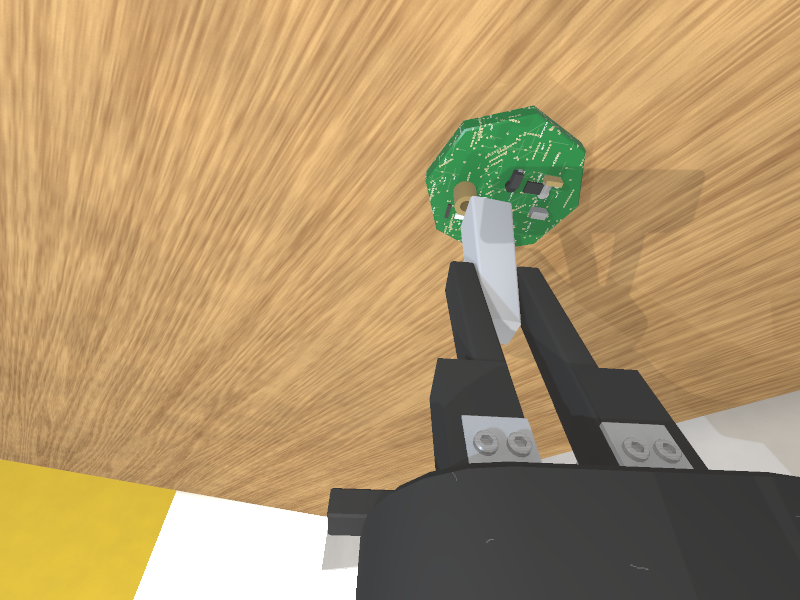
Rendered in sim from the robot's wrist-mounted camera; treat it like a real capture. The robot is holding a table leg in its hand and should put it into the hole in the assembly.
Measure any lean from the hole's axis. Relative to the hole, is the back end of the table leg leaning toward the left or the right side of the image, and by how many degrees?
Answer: Toward the left side, 3 degrees

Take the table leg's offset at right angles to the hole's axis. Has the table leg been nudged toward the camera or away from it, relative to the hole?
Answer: Toward it

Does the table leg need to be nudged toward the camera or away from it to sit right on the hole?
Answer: Away from it

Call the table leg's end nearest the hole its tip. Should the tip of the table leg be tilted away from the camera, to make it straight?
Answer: No

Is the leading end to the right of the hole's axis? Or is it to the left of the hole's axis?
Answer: right

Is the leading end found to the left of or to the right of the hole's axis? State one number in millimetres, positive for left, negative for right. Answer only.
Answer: -10.1

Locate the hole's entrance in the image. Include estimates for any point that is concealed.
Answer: (466, 206)

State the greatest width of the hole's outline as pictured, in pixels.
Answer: 13

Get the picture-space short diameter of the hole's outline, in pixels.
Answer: 10

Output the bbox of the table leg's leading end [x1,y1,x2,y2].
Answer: [478, 196, 489, 205]

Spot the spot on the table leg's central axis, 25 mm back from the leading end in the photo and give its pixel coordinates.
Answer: (486, 228)

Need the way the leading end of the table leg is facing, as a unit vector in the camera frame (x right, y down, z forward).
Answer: [0.08, -0.74, 0.66]

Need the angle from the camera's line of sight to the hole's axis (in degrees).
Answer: 36

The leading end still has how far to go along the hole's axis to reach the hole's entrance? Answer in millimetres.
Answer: 4.4 mm

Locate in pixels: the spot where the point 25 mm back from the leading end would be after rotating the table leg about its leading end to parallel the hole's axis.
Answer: (488, 229)

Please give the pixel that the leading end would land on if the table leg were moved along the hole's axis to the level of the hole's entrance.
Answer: (483, 196)

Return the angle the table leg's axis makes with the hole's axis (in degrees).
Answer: 3
